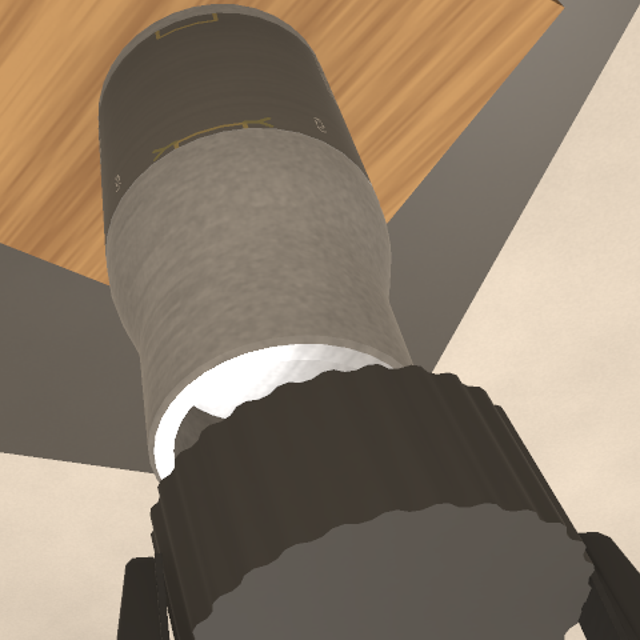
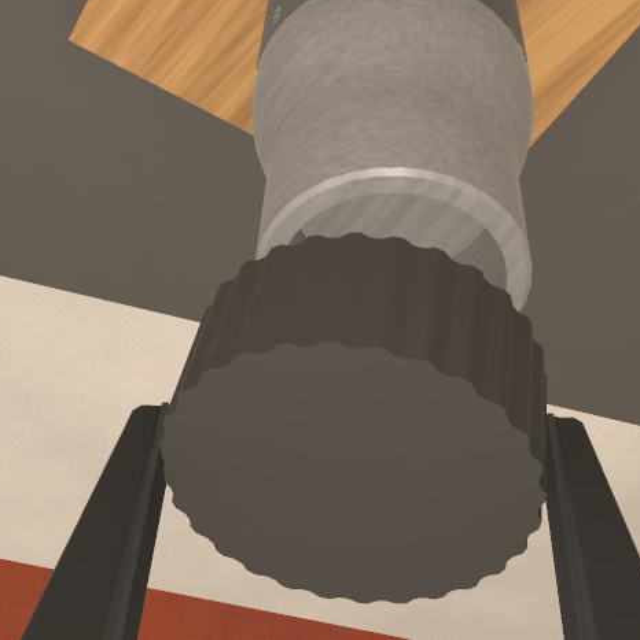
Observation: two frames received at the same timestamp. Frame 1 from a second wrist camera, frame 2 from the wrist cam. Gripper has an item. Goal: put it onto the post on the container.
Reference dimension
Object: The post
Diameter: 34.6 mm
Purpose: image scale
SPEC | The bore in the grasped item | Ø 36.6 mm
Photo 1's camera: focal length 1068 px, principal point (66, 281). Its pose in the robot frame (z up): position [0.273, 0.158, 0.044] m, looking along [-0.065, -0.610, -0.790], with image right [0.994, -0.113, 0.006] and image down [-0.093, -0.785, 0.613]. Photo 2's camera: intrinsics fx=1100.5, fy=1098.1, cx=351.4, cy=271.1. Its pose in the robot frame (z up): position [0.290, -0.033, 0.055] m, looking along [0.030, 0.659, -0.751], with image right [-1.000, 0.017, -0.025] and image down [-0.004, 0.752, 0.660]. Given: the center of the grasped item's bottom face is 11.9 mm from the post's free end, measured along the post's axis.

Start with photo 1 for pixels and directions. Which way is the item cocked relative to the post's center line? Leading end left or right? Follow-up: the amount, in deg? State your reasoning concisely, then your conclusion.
Leading end at (331, 498)
10 mm back along its center line: (361, 573)
If it were straight, that would be at (351, 571)
The difference has a component of 10.2 px right
At about 9.74 px/mm, that's 10.2 / 9.74 = 1.0 mm
Its tail end leans asin(1.0 / 10) = 6° that way, so its leading end points left
Answer: Left, 6 degrees
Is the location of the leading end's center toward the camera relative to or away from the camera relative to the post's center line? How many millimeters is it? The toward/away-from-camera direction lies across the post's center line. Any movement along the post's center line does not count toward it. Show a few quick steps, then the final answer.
Photo 1: leading end at (331, 498), post at (288, 445)
Photo 2: leading end at (369, 373), post at (392, 283)
Let g be the gap along the axis, d the offset away from photo 1's camera, and s the offset to the right in photo 1
s ≈ 3.4 mm
In photo 1 it looks 6.6 mm out along the axis: 0.74 g + 0.67 d - 0.01 s = 6.6
In photo 2 it looks 10.7 mm out along the axis: 0.67 g - 0.73 d + 0.13 s = 10.7
Solving: g = 11.8 mm, d = -3.2 mm
Answer: Toward, 3.2 mm
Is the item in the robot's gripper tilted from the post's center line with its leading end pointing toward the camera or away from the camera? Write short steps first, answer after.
Leading end at (331, 498)
10 mm back along its center line: (361, 573)
If it were straight, that would be at (351, 571)
The difference has a component of 3.9 px away from the camera
At about 5.81 px/mm, that's 3.9 / 5.81 = 0.7 mm
Its tail end leans asin(0.7 / 10) = 4° that way, so its leading end points toward the camera
Answer: Toward
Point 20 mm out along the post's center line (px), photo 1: (319, 580)
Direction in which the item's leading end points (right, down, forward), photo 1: [-0.13, -0.63, 0.76]
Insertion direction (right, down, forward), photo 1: [-0.01, -0.61, 0.79]
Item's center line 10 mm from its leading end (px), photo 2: (357, 434)
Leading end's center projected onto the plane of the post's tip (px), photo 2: (370, 305)
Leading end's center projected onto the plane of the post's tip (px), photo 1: (312, 422)
